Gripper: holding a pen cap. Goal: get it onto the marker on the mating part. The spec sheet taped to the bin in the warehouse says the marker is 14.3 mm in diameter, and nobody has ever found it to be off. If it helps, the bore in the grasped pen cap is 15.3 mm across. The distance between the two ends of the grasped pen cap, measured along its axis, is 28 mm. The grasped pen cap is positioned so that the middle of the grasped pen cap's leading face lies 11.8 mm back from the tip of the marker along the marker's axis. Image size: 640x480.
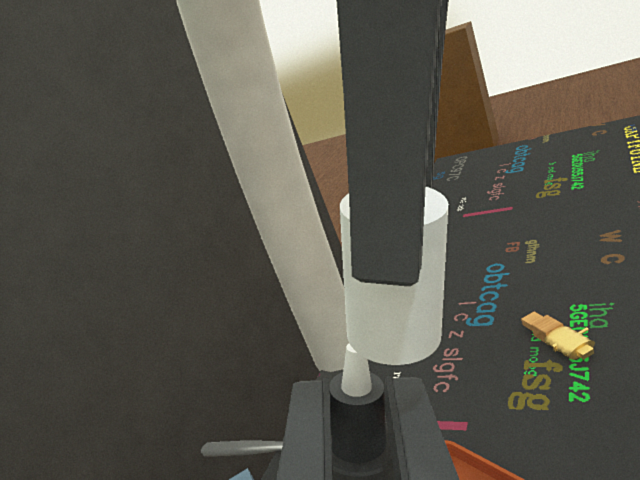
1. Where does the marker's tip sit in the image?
(355, 347)

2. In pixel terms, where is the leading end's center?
(393, 333)

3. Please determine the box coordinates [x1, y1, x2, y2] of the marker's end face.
[346, 341, 365, 352]

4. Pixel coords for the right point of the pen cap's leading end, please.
(440, 333)

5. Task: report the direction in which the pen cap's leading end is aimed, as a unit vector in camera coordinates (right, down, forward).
[0.07, 0.87, 0.48]

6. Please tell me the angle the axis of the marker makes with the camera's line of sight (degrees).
56 degrees

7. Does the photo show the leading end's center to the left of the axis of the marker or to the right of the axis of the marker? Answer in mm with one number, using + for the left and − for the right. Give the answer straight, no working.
-7.9

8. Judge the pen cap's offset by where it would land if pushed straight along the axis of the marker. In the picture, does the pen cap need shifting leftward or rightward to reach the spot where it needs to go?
It needs shifting leftward.

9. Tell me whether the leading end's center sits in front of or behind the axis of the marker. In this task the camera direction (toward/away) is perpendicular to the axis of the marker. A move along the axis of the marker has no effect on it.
in front

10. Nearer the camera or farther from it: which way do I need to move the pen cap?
Farther from it.

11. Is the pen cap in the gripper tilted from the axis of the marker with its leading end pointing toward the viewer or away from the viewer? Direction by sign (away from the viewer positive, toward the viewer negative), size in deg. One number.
6

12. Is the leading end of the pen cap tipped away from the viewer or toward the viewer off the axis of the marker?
away
